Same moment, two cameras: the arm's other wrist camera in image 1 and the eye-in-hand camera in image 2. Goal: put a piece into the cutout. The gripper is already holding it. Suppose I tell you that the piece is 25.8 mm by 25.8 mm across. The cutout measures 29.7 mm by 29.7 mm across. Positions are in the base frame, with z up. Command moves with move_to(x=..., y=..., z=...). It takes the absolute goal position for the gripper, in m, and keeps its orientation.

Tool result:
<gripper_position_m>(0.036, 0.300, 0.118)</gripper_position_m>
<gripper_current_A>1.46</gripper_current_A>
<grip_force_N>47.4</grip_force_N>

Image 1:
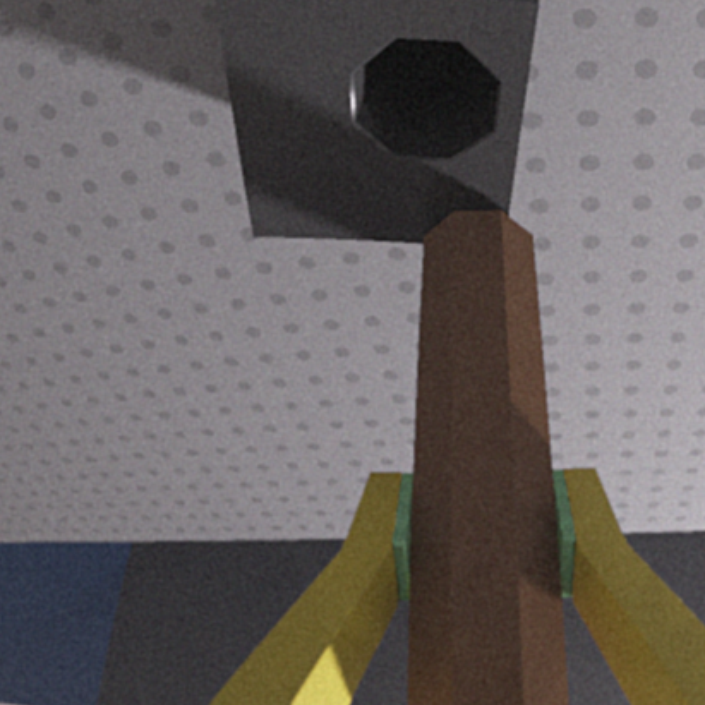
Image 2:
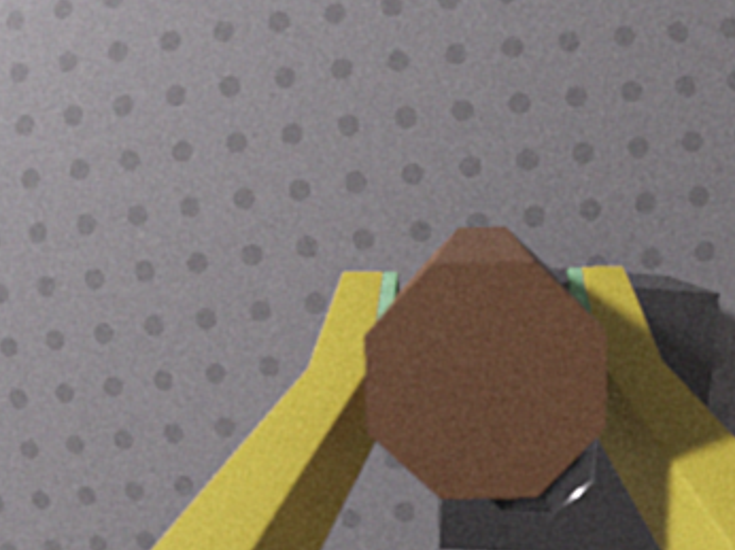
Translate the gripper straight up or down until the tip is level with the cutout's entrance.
move_to(x=0.036, y=0.300, z=0.115)
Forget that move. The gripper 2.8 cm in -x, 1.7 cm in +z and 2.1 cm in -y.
move_to(x=0.008, y=0.279, z=0.135)
